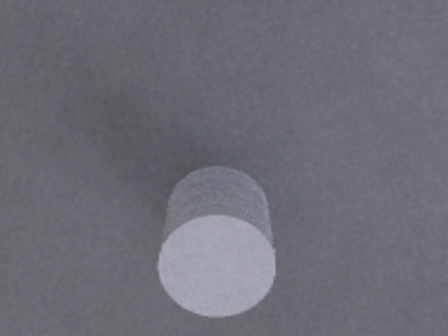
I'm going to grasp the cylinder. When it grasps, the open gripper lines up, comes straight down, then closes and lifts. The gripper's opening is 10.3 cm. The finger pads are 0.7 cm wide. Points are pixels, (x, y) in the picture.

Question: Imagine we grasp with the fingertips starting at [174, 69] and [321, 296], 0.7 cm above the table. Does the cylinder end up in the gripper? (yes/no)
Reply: no
